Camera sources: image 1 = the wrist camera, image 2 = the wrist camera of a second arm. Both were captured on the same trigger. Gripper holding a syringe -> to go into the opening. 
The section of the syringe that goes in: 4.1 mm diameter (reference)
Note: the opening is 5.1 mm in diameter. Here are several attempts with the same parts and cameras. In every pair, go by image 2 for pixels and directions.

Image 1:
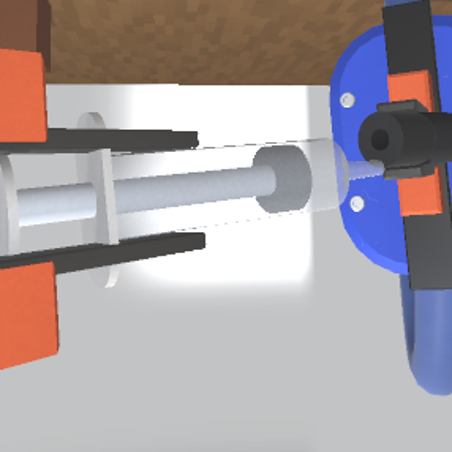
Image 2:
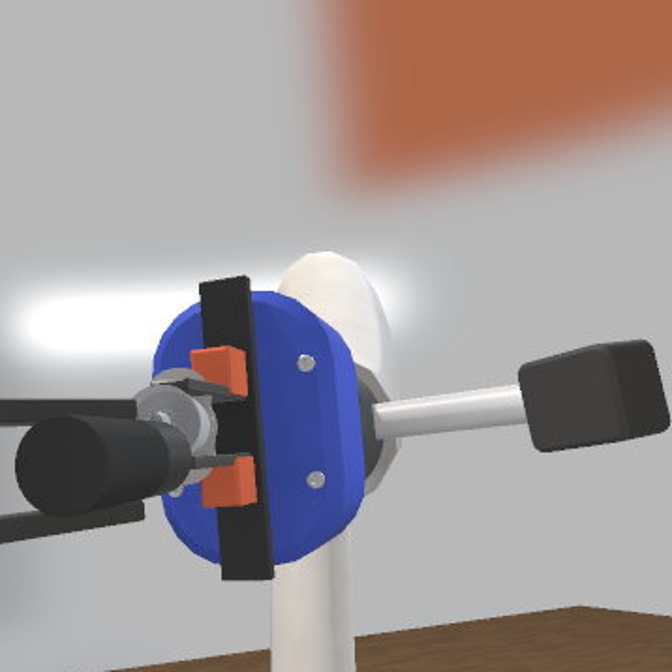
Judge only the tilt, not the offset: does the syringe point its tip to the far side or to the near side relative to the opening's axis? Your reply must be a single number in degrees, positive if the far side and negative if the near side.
-11.9
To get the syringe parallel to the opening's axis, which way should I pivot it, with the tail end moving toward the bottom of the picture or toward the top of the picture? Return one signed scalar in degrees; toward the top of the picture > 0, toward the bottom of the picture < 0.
-0.3
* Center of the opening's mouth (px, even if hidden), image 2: (156, 458)

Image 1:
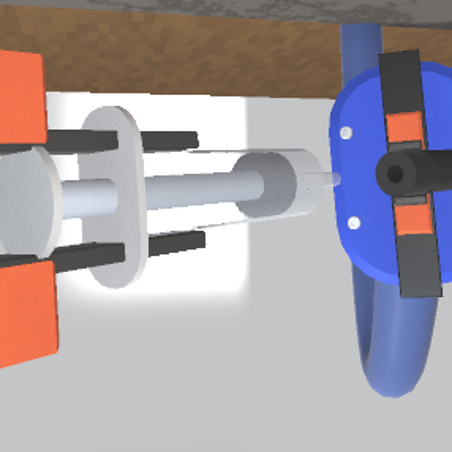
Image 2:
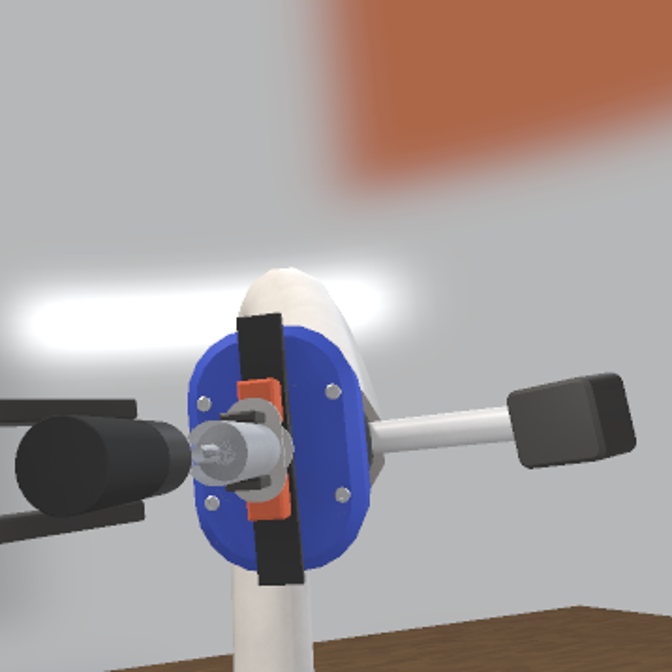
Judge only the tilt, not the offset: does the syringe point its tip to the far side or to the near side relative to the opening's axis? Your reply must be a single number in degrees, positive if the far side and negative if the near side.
0.0
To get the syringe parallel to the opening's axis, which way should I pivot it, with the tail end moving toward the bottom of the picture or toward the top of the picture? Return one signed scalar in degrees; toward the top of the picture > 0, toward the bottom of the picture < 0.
0.0
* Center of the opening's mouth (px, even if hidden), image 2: (156, 458)

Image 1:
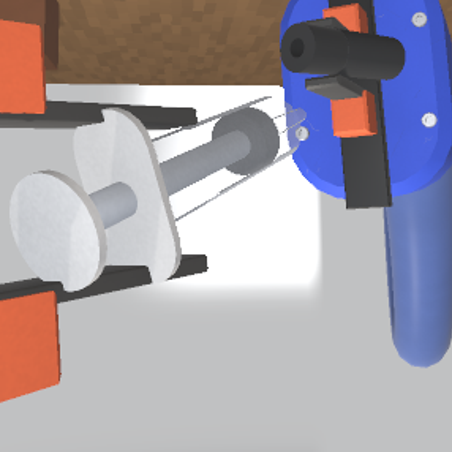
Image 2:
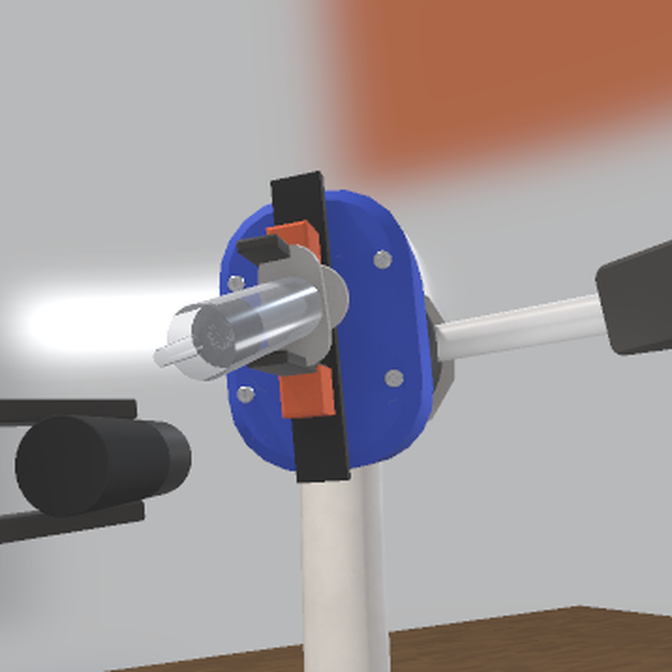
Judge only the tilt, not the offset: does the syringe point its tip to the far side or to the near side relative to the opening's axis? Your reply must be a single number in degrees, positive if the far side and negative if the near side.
12.2
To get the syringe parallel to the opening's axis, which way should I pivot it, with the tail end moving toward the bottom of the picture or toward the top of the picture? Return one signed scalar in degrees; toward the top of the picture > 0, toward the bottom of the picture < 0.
-18.4
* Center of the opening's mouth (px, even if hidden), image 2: (156, 458)

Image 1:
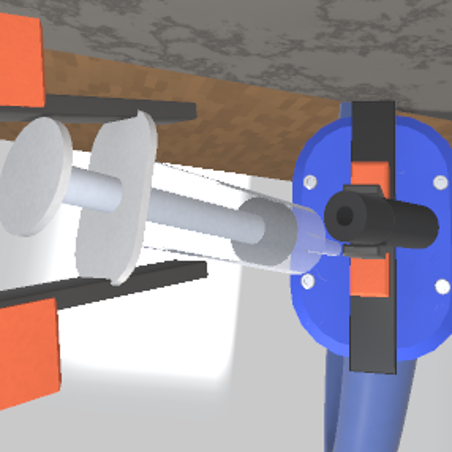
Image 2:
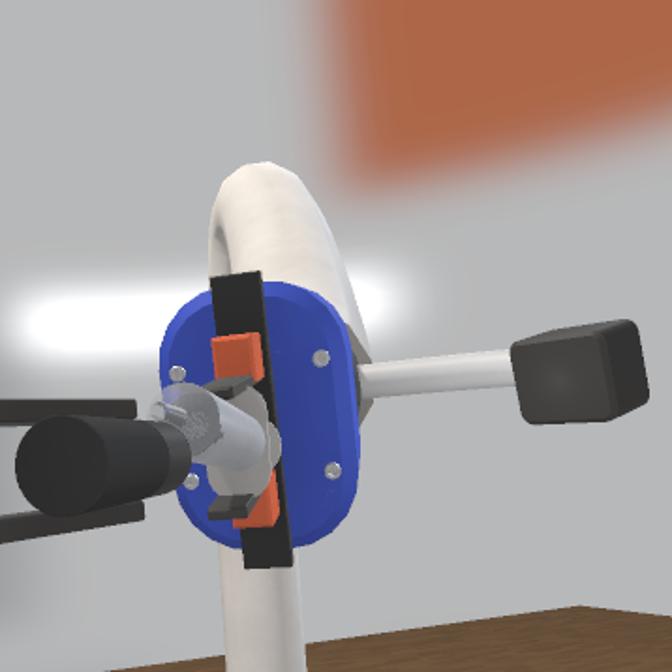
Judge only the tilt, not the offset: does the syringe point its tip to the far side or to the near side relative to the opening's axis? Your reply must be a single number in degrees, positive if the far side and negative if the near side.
0.6
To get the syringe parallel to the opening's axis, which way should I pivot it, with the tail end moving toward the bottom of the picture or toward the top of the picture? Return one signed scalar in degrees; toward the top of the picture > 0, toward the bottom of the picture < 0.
5.1
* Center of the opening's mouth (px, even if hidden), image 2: (156, 458)

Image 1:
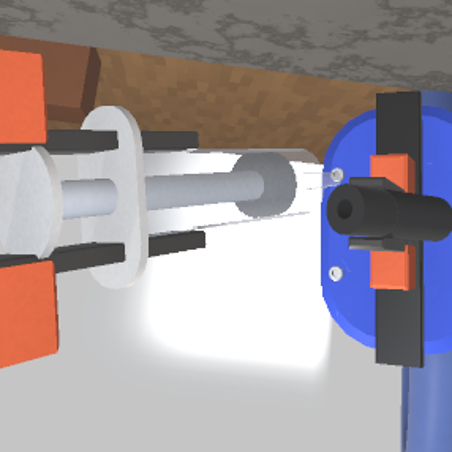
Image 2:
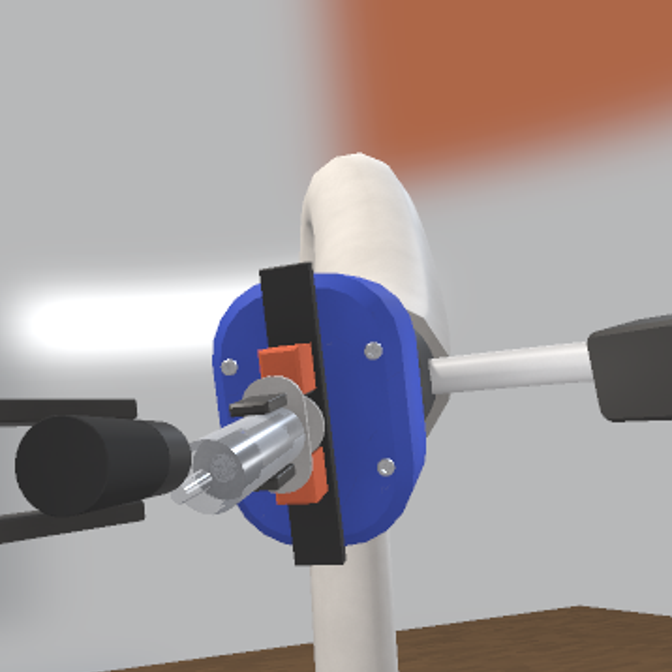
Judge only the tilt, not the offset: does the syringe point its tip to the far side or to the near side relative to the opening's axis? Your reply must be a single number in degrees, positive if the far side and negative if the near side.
8.5
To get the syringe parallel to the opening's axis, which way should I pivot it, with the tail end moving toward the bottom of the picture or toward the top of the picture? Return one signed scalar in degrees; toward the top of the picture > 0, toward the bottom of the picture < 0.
-8.4
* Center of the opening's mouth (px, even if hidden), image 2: (156, 458)

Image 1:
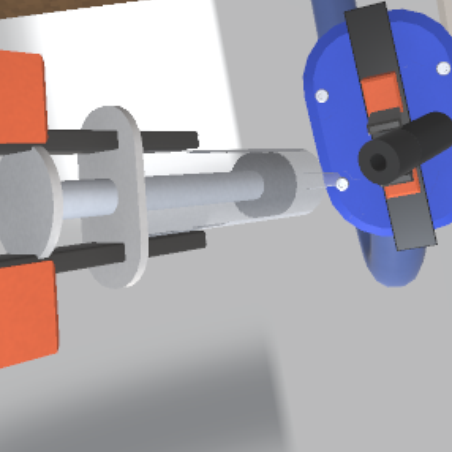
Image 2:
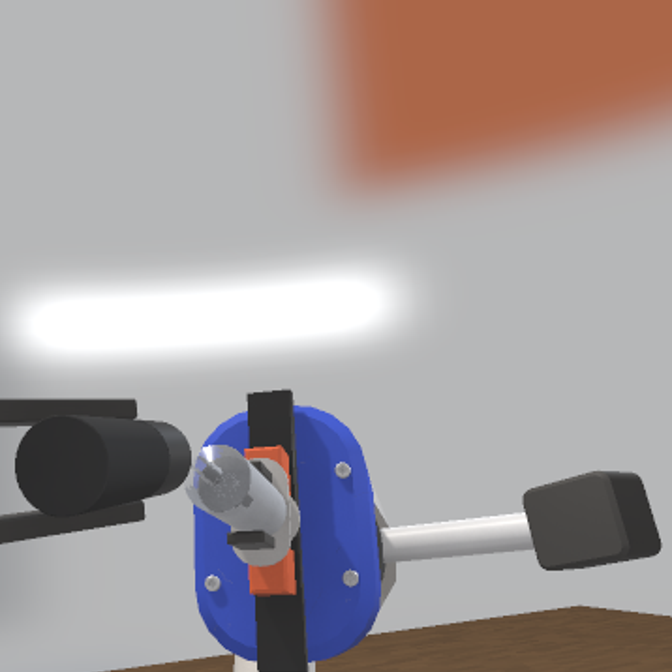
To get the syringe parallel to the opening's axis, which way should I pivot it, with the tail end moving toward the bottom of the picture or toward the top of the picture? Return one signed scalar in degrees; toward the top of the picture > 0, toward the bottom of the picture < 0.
13.6
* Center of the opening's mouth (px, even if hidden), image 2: (156, 458)
